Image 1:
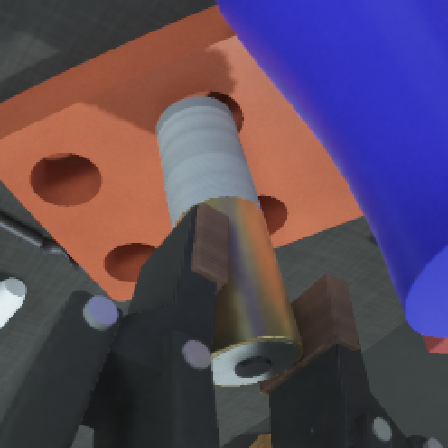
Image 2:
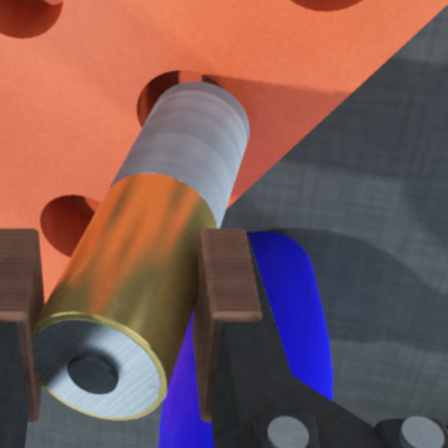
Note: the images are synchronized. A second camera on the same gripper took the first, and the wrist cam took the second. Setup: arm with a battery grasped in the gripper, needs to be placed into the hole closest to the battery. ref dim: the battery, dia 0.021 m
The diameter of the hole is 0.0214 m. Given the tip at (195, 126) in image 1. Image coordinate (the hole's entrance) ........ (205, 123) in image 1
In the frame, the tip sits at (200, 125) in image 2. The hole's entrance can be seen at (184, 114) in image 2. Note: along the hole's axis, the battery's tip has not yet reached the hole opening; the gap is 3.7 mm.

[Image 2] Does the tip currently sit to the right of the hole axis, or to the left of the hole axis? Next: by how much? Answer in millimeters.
Right, 3.8 mm
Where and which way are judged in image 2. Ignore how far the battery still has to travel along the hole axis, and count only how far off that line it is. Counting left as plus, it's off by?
-3.8 mm
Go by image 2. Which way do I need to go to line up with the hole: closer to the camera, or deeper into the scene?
Deeper into the scene.
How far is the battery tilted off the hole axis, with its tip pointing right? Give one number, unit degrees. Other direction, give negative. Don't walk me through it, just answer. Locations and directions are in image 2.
3.9
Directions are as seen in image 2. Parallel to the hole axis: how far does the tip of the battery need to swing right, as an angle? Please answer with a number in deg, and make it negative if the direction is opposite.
-3.9
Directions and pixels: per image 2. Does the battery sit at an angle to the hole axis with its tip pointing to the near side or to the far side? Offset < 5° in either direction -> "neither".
neither
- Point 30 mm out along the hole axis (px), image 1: (221, 199)
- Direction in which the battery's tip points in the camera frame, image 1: [-0.21, -0.74, 0.64]
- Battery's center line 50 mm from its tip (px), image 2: (134, 277)
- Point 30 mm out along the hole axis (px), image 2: (158, 196)
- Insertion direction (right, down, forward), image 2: [0.23, -0.57, 0.79]
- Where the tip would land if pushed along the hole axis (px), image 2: (202, 116)
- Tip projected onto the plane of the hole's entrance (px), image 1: (193, 117)
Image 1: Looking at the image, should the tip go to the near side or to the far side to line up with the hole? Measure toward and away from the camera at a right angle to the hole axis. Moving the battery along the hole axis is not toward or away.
Far side
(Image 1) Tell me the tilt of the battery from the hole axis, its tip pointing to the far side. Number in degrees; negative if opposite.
-3.6
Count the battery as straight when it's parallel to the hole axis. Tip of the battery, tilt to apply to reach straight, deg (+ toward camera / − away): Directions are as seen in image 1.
-3.6°
